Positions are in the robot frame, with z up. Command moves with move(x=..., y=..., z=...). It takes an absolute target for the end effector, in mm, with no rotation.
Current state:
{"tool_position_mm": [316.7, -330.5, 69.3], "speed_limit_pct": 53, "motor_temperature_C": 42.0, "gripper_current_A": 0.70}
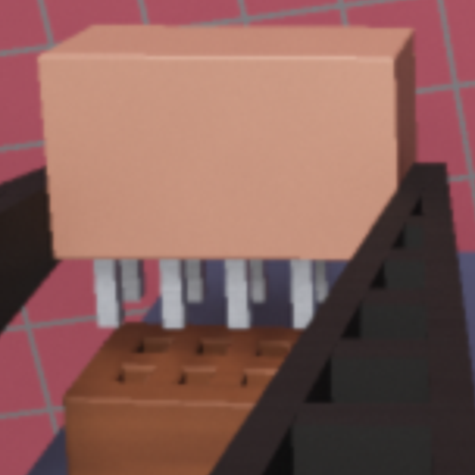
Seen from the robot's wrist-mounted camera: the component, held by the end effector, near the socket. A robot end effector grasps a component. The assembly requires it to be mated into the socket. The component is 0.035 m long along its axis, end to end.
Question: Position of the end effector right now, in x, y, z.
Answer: [316.7, -330.5, 69.3]
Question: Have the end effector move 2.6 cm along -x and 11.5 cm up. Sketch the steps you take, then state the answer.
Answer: Now at [316.7, -330.5, 69.3]
Move by [-26.0, 0.0, 115.0]
x: 316.7 - 26.0 = 290.7
y: -330.5 + 0.0 = -330.5
z: 69.3 + 115.0 = 184.3
Final answer: move(x=290.7, y=-330.5, z=184.3)
